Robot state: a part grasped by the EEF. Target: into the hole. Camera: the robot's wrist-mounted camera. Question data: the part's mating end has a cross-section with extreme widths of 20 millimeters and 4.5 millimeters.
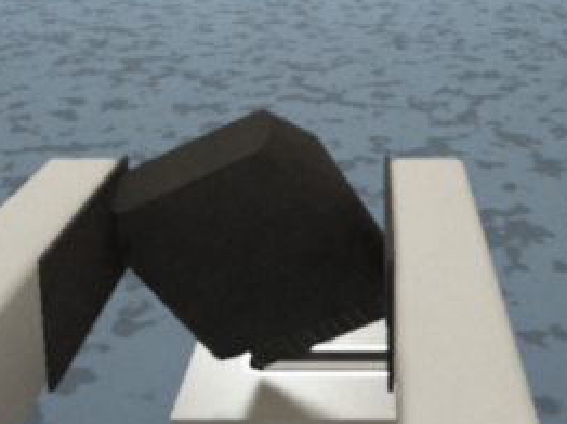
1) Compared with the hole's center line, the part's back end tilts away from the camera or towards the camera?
Towards
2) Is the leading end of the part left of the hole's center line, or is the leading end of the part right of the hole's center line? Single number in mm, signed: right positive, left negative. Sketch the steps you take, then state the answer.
Tip at [326, 329], hole at [325, 360]
Gap along the axis ≈ 5.8 mm
Pushed straight in, it lands at [327, 369]
Its miss has a component of 1.7 px right
Scale that way ≈ 7.68 px/mm
Offset = 1.7 / 7.68 = 0.2 mm
Answer: 0.2
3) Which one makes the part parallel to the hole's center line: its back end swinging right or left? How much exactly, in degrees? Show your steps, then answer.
Tip at [326, 329]
30 mm back along its center line: [199, 171]
If it were straight, that would be at [324, 104]
The difference has a component of 120.4 px left
At about 8.66 px/mm, that's 120.4 / 8.66 = 13.9 mm
Its back end leans asin(13.9 / 30) = 28° that way, so its tip points right
Answer: 28 degrees right
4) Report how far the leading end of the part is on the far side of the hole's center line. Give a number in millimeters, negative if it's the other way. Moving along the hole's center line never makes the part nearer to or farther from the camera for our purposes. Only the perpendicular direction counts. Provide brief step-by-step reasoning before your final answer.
Tip at [326, 329], hole at [325, 360]
Gap along the axis ≈ 5.8 mm
Pushed straight in, it lands at [327, 369]
Its miss has a component of 9.2 px towards the camera
Scale that way ≈ 4.81 px/mm
Offset = 9.2 / 4.81 = 1.9 mm
Answer: -1.9
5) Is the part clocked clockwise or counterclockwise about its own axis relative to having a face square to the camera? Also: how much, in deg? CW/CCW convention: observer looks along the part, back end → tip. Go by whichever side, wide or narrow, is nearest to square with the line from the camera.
29 degrees clockwise
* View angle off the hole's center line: 55 degrees
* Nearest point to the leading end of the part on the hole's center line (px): [325, 320]
